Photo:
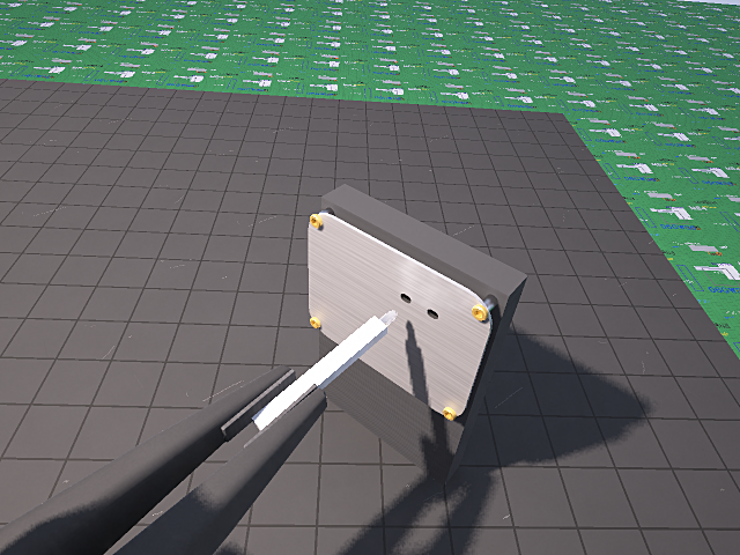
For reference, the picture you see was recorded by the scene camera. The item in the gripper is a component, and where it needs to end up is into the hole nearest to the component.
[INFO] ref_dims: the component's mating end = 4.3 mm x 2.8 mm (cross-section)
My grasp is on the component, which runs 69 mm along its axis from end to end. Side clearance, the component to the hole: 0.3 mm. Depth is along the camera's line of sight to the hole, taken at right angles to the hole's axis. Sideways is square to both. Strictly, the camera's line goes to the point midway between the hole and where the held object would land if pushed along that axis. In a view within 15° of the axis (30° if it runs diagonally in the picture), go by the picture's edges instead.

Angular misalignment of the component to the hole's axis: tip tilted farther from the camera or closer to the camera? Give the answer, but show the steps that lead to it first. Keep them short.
If it were straight, the component would be seen about 52° from end-on
It's seen about 66° from end-on
Its tail end leans 66 - 52 = 14° farther from the camera, so its tip points closer to the camera
Answer: closer
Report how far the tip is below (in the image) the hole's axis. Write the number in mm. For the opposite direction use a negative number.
1.5
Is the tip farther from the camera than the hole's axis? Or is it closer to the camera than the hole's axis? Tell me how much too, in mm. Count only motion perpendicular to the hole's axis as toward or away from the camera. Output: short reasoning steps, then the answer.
Tip at (395, 312), hole at (405, 298)
Gap along the axis ≈ 6.3 mm
Pushed straight in, it lands at (404, 304)
Its miss has a component of 4.8 px farther from the camera
Scale that way ≈ 1.53 px/mm
Offset = 4.8 / 1.53 = 3.1 mm
Answer: farther, 3.1 mm
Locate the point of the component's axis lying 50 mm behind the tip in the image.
(301, 392)
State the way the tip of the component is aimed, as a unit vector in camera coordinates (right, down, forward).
[0.72, -0.56, 0.42]
